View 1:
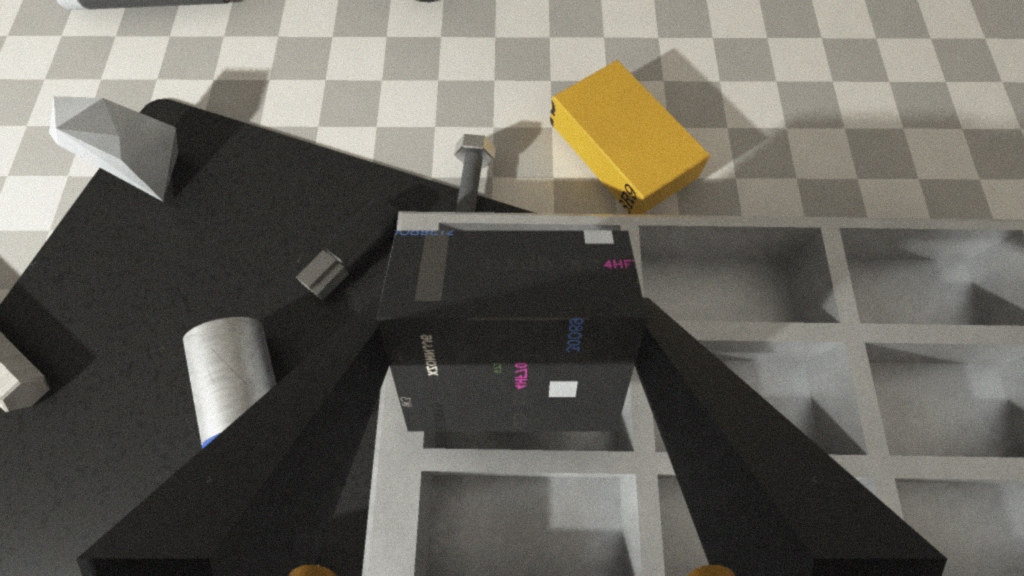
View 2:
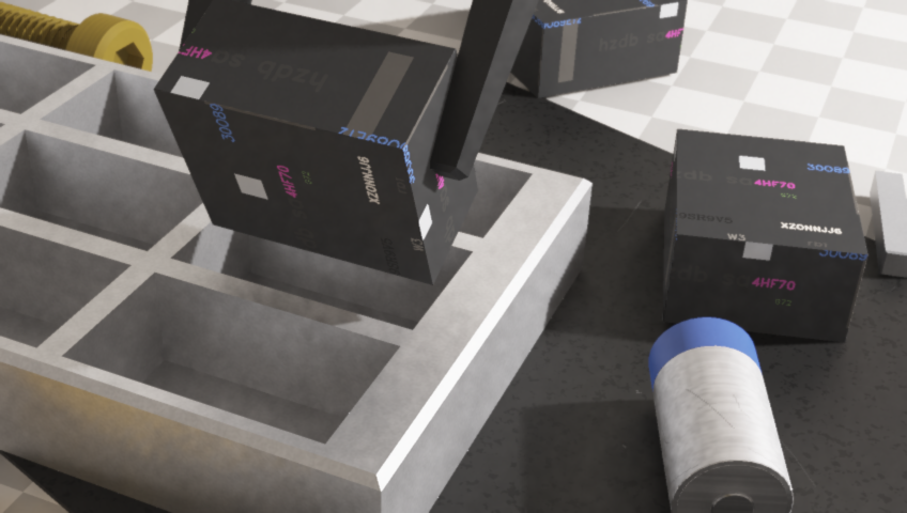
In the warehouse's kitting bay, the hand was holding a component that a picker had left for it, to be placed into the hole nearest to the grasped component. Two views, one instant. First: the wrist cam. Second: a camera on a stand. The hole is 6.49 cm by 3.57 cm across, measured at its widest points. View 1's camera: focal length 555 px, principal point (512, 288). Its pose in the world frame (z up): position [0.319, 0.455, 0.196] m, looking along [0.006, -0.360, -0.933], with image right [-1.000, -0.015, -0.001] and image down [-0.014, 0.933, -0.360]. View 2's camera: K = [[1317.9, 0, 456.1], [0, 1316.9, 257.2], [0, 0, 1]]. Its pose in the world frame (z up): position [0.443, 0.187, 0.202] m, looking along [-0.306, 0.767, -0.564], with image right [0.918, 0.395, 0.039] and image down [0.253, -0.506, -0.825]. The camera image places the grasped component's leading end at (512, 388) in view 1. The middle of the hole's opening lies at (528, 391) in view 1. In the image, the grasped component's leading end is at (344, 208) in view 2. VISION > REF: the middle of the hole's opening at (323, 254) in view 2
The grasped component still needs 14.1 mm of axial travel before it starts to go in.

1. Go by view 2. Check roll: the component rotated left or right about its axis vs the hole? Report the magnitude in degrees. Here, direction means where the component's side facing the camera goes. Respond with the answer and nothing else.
right, 1°
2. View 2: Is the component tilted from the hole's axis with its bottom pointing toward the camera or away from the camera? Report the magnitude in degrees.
away, 20°
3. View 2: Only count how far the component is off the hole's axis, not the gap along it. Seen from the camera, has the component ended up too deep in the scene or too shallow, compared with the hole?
Too shallow
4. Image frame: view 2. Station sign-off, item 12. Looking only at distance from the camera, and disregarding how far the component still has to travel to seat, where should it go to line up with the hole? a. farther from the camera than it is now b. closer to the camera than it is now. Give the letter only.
a
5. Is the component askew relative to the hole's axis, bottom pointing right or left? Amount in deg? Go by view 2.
right, 10°
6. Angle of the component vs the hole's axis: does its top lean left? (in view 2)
yes
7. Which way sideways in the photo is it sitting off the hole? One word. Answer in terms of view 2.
right
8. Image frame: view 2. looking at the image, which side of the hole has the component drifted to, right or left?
right
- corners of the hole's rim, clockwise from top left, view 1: (430, 336), (627, 339), (634, 451), (422, 448)
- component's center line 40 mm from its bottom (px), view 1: (511, 295)
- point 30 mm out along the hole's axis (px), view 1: (531, 371)
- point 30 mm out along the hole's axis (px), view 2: (321, 148)
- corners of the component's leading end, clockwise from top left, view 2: (265, 137), (478, 190), (433, 285), (212, 225)
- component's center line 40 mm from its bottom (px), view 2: (311, 96)
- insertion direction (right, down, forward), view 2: [-0.04, 0.82, 0.56]
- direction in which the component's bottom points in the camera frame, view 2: [0.11, 0.57, 0.81]
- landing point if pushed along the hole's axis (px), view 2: (345, 256)
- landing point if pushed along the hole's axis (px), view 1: (512, 396)
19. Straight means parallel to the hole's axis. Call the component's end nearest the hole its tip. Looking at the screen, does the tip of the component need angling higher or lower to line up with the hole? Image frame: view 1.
Higher
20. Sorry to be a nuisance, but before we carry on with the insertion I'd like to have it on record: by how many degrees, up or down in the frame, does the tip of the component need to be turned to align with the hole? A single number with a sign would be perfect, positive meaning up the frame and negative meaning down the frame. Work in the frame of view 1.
+22°
